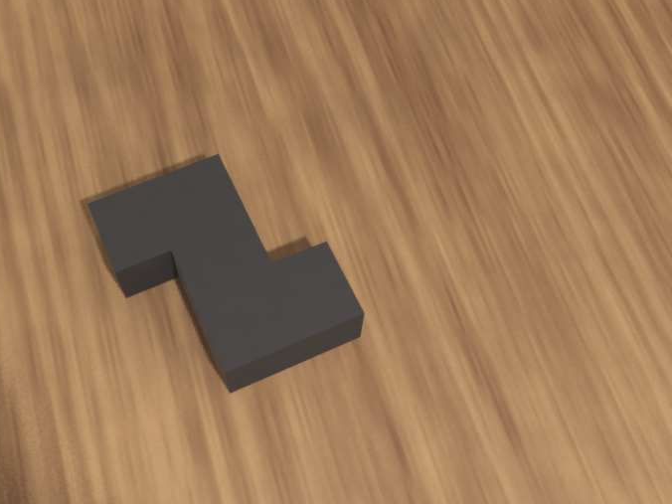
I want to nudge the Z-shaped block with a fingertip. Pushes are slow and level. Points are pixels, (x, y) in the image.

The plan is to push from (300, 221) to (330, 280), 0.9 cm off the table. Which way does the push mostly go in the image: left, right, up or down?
down

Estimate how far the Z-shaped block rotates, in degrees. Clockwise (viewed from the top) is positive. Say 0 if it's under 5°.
14
